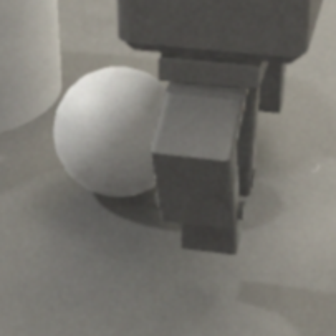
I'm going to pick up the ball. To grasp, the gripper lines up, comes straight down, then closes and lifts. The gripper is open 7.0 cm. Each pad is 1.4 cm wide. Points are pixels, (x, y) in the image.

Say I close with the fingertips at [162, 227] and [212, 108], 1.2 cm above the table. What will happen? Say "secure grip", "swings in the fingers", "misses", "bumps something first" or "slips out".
slips out
